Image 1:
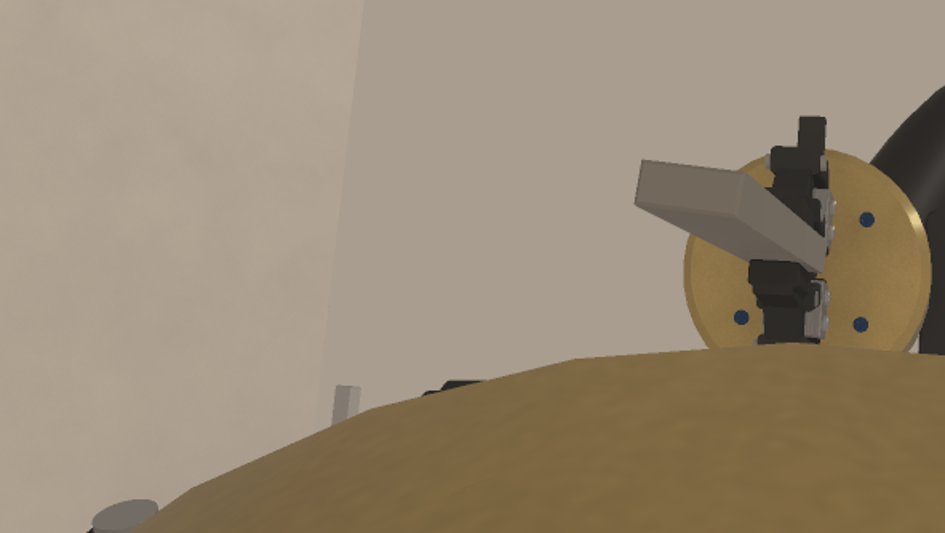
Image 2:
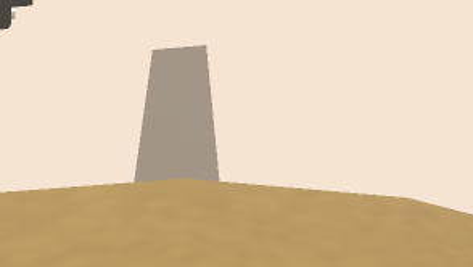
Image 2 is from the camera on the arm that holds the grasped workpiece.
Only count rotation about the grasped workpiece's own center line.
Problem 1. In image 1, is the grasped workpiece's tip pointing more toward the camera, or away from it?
toward

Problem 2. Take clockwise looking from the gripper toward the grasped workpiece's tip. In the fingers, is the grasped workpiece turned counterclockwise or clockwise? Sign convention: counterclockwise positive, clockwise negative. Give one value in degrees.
5.3

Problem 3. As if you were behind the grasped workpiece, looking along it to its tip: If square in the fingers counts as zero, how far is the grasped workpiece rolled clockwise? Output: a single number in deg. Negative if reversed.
-5.3
